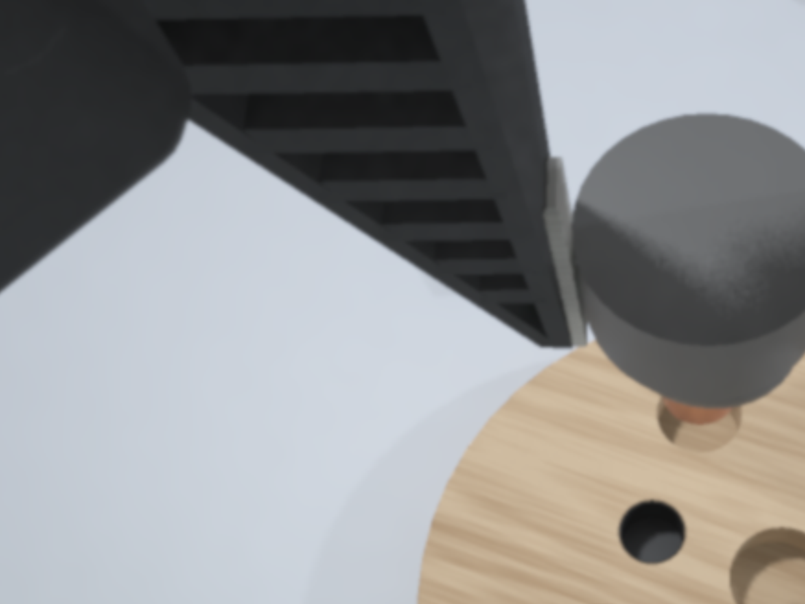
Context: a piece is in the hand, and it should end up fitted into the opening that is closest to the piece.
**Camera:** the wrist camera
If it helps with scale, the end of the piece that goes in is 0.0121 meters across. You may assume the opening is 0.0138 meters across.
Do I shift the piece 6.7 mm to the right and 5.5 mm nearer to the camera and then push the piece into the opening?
No. That move goes the wrong way. Tilt the piece's upper end 2 degrees to the right, pivoting on its tip. Shift the piece 6.7 mm to the left and 5.5 mm nearer to the camera. Then slide it straight in.
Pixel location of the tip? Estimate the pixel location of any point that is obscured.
(699, 391)
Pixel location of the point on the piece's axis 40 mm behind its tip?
(706, 247)
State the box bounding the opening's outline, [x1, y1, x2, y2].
[620, 501, 684, 562]
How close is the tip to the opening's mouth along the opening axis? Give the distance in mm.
57.9 mm
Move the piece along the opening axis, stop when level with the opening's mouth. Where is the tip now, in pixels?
(684, 509)
